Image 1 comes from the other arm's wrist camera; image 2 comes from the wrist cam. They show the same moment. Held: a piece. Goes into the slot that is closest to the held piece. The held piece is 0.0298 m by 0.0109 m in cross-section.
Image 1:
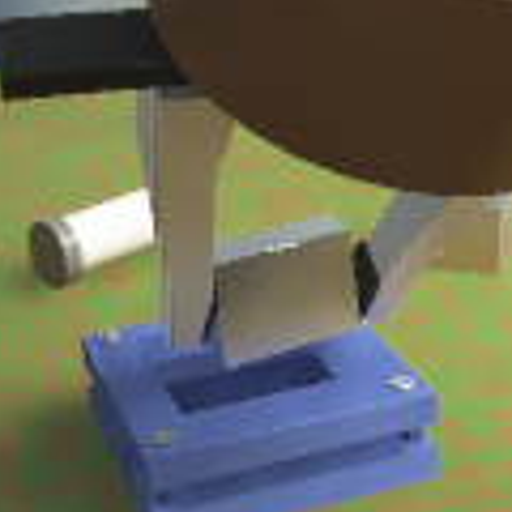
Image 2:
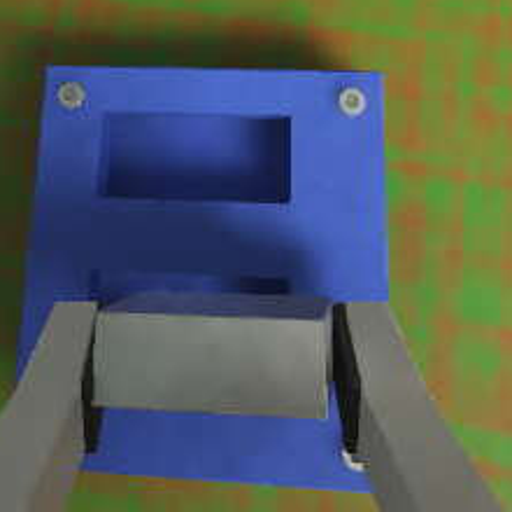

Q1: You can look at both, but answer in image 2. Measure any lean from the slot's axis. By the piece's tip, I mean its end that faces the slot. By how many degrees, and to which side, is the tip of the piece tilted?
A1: 4° to the right
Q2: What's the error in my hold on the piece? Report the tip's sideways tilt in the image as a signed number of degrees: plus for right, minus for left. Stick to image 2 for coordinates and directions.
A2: 4°
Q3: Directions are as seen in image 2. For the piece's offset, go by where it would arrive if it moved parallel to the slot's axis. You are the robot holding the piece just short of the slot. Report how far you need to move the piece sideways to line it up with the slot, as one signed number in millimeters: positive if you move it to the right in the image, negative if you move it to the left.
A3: -8.5 mm
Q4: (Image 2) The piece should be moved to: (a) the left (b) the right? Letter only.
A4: a
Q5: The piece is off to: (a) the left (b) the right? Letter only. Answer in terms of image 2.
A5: b
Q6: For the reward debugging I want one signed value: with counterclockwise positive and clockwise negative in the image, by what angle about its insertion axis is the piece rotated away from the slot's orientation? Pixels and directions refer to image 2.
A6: 2°
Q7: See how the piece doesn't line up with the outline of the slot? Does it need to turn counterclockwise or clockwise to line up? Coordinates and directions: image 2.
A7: clockwise
